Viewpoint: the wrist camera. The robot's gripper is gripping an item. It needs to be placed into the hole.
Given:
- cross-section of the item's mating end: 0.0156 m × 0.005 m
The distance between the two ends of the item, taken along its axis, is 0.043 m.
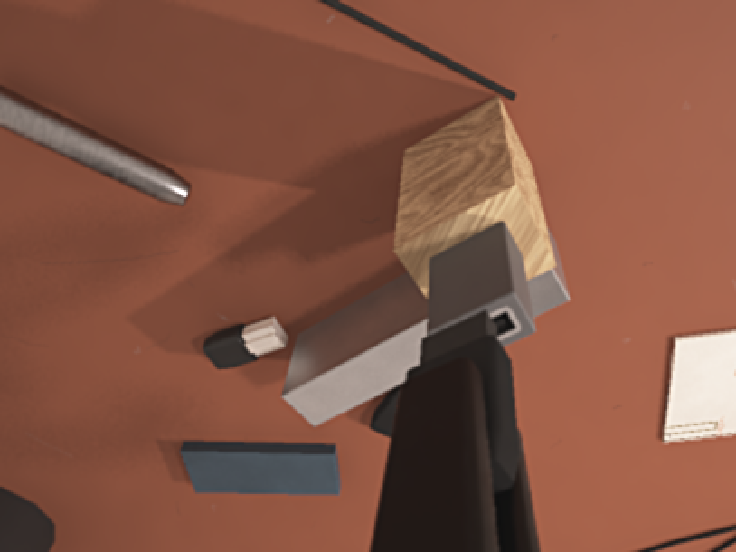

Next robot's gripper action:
Shift the item 5 mm right and 12 mm to the far side. Then slide it straight in.

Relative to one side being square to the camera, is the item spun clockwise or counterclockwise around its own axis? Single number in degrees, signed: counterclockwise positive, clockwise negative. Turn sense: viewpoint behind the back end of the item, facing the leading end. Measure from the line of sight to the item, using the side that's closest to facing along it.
29
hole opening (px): (481, 333)
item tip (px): (458, 332)
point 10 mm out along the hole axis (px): (483, 359)
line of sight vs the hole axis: 36 deg
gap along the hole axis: 15 mm
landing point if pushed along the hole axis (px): (457, 292)
